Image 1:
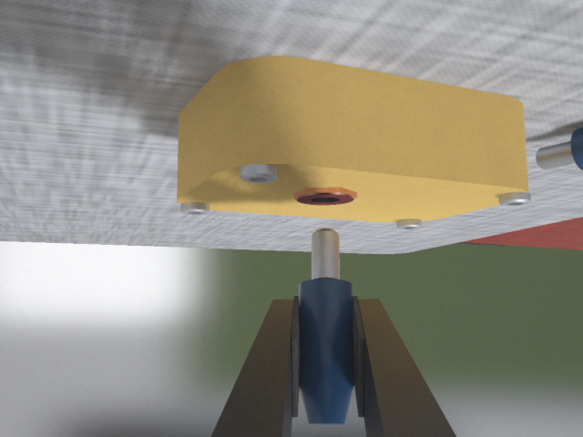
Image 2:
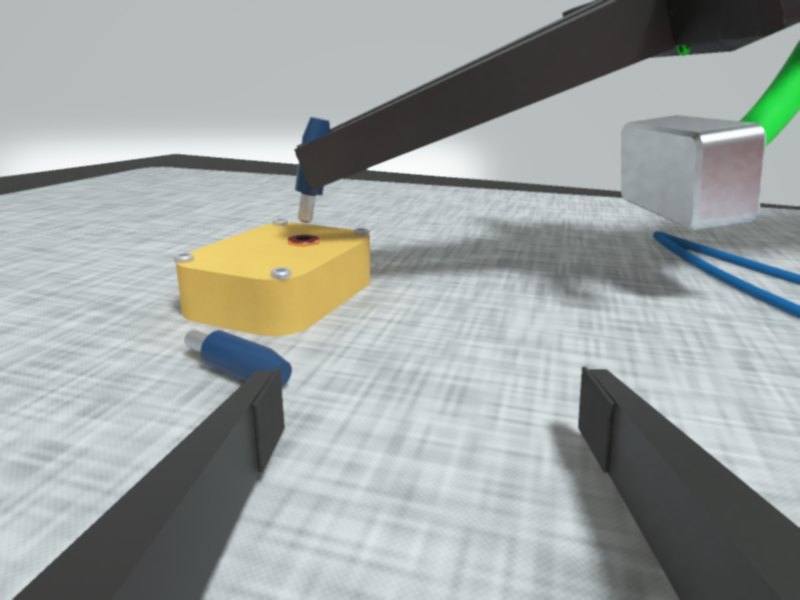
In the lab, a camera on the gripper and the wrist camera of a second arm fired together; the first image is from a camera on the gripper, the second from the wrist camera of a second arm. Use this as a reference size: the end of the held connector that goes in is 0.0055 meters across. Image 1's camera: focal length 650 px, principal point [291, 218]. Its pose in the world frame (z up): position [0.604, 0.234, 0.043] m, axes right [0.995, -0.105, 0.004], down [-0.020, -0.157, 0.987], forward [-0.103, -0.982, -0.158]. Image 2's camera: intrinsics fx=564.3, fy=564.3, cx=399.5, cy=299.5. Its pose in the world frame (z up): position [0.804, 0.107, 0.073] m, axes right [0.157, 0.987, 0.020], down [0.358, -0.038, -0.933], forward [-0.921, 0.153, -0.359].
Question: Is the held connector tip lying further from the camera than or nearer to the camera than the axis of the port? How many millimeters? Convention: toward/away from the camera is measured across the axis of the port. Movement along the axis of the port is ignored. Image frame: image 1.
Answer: nearer, 0.6 mm
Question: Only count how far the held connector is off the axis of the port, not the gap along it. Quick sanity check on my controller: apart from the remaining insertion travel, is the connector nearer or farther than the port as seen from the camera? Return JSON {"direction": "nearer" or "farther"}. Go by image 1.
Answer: {"direction": "nearer"}
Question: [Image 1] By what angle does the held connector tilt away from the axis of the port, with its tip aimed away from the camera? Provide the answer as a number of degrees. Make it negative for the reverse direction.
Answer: 11
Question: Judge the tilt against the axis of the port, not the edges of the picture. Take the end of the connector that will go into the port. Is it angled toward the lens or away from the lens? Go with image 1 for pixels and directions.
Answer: Away from the lens
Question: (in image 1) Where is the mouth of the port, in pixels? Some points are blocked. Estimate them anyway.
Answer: [325, 199]
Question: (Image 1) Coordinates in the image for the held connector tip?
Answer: [325, 231]
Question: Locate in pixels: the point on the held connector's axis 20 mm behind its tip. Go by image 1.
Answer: [326, 331]
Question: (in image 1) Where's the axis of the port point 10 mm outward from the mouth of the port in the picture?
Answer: [325, 249]
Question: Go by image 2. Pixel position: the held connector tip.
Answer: [304, 221]
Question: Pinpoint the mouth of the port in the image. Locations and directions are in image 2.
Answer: [303, 238]
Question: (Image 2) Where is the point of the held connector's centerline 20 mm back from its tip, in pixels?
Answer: [312, 166]
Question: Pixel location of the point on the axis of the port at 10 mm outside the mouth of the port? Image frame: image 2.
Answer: [302, 212]
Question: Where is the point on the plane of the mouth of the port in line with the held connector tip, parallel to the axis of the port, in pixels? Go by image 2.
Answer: [305, 238]
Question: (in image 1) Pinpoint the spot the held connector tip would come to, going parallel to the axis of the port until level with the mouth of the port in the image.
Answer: [324, 199]
